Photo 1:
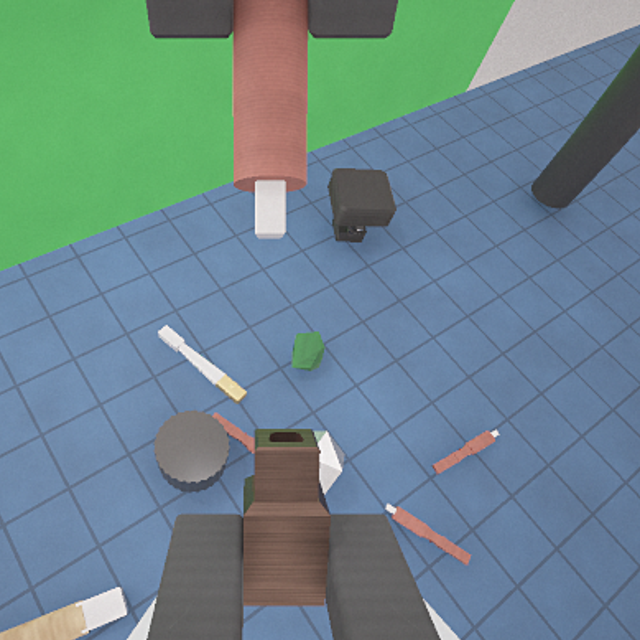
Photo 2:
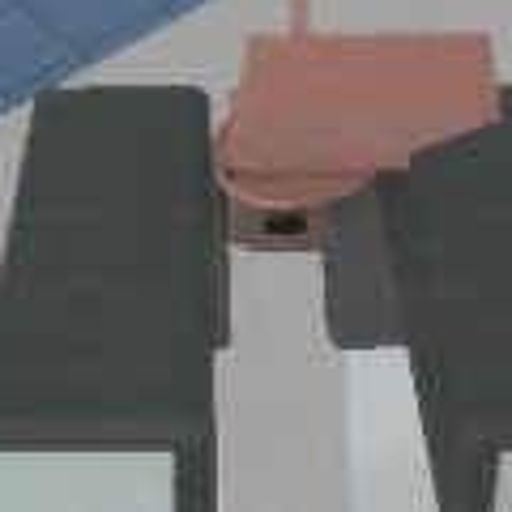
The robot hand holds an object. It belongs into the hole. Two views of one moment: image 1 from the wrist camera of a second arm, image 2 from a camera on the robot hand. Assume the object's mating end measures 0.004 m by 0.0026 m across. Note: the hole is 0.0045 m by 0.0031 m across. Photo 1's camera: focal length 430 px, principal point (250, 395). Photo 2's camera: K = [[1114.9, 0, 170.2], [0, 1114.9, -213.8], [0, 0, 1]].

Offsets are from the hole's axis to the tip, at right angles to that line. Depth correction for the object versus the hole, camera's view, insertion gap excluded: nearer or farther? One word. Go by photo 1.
nearer

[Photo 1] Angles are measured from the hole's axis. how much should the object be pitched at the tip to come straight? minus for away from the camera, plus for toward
-13°

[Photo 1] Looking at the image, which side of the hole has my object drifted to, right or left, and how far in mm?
Left, 2.6 mm

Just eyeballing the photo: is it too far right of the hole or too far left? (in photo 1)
It's too far left.

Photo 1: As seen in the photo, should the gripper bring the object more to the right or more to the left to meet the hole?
It should bring it more to the right.
